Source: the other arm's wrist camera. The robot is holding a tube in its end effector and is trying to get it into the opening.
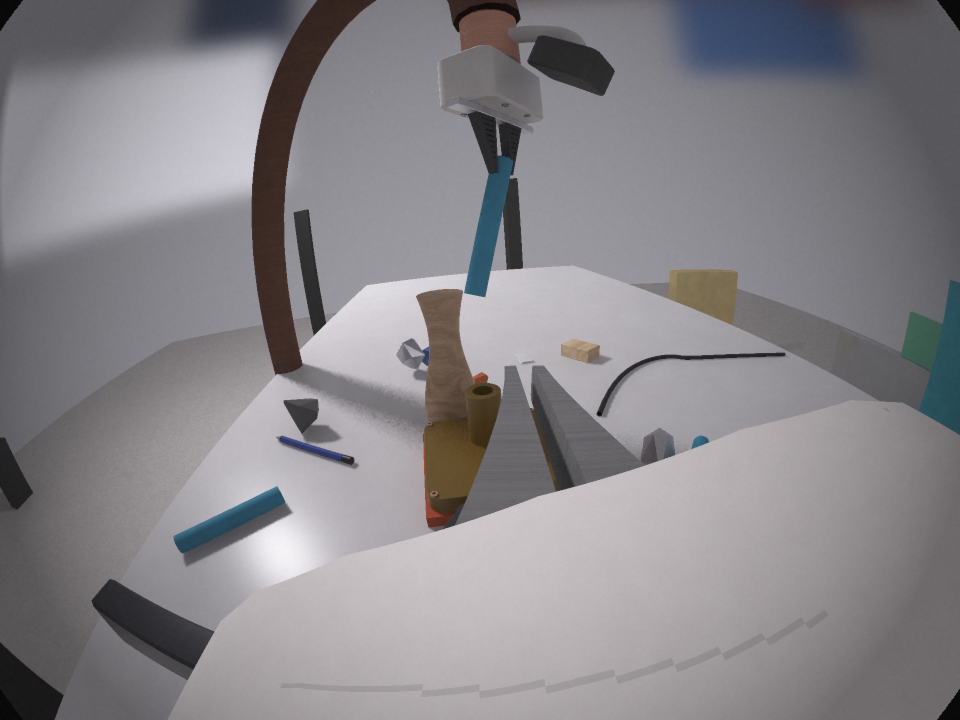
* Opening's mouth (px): x=482, y=390
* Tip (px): x=474, y=295
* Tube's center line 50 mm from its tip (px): x=488, y=228
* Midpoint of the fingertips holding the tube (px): x=501, y=174
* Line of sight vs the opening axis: 64 degrees
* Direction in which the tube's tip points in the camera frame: [-0.20, 0.96, 0.19]
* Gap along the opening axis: 75.0 mm
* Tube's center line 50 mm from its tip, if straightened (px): x=469, y=226
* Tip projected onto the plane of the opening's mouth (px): x=482, y=388
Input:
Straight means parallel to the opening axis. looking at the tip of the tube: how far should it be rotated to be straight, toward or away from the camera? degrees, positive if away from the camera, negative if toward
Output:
+10°
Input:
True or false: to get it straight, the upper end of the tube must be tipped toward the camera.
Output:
True
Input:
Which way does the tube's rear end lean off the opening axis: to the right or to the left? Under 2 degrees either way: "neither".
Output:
Right
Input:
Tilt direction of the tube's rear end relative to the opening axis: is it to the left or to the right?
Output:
Right
